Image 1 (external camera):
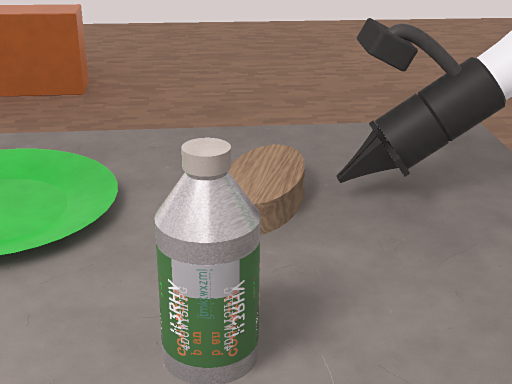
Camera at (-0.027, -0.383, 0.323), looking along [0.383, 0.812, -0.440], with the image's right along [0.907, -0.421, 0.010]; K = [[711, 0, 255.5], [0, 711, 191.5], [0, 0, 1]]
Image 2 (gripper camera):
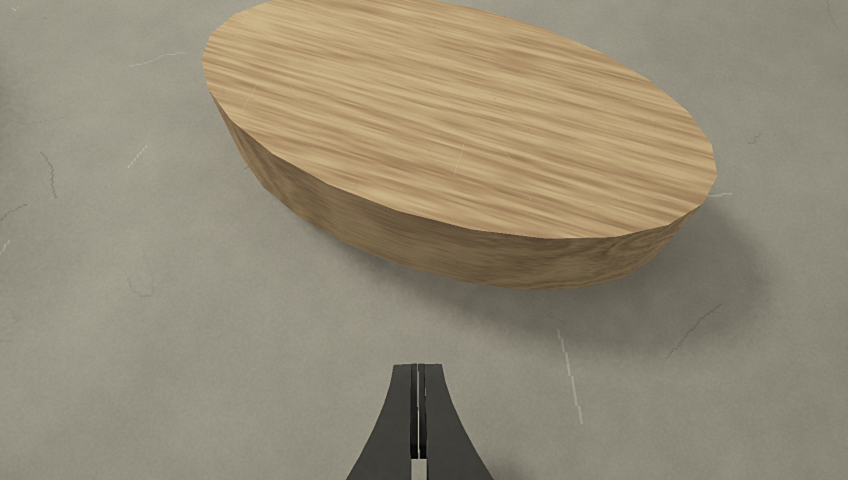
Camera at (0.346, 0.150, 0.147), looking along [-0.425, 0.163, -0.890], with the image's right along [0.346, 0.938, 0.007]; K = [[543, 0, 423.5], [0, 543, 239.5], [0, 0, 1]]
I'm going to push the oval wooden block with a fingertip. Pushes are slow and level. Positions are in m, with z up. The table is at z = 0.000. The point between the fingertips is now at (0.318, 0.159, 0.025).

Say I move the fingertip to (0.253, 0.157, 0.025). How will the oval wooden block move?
It slides, and turns clockwise by about 15° (seen from above).
